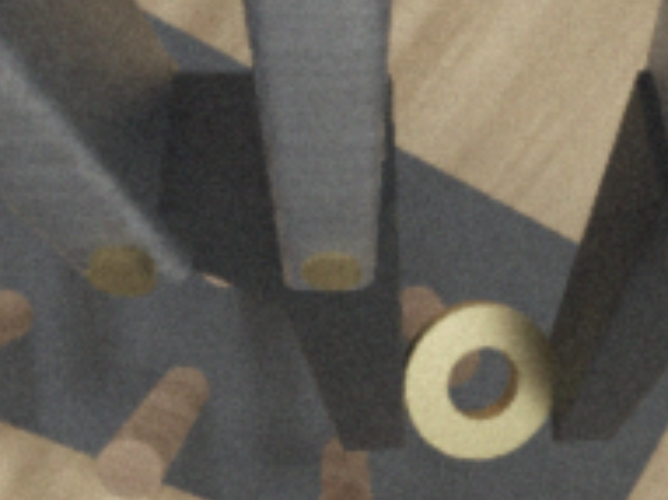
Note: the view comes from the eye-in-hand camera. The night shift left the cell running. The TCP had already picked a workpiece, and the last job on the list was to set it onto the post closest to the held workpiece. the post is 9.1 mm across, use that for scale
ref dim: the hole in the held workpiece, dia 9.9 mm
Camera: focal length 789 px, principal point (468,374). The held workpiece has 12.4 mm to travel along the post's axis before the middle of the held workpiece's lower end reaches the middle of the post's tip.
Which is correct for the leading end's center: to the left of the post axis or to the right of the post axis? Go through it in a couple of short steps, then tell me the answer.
Leading end at (474,376), post at (449,357)
Gap along the axis ≈ 12.4 mm
Pushed straight on, it lands at (459,355)
Its miss has a component of 10.7 px right
Scale that way ≈ 6.68 px/mm
Offset = 10.7 / 6.68 = 1.6 mm
Answer: right

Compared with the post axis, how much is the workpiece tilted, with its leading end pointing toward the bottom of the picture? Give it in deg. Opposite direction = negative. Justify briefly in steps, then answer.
Leading end at (474,376)
10 mm back along its center line: (498,396)
If it were straight, that would be at (488,396)
The difference has a component of 1.1 px toward the bottom of the picture
At about 7.93 px/mm, that's 1.1 / 7.93 = 0.1 mm
Its back end leans asin(0.1 / 10) = 1° that way, so its leading end points toward the top of the picture
Answer: -1

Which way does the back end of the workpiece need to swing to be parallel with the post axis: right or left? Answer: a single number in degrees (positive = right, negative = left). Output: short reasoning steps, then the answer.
Leading end at (474,376)
10 mm back along its center line: (498,396)
If it were straight, that would be at (488,396)
The difference has a component of 10.1 px right
At about 8.09 px/mm, that's 10.1 / 8.09 = 1.2 mm
Its back end leans asin(1.2 / 10) = 7° that way, so its leading end points left
Answer: -7

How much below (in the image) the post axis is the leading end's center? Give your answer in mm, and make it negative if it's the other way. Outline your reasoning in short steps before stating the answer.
Leading end at (474,376), post at (449,357)
Gap along the axis ≈ 12.4 mm
Pushed straight on, it lands at (459,355)
Its miss has a component of 1.0 px toward the top of the picture
Scale that way ≈ 6.58 px/mm
Offset = 1.0 / 6.58 = 0.2 mm
Answer: -0.2
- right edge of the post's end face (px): (479,356)
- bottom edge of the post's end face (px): (449,386)
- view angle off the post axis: 15°
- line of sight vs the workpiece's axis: 23°
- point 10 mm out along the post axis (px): (459,373)
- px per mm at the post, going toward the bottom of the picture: 6.6
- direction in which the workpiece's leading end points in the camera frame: [-0.29, -0.25, 0.92]
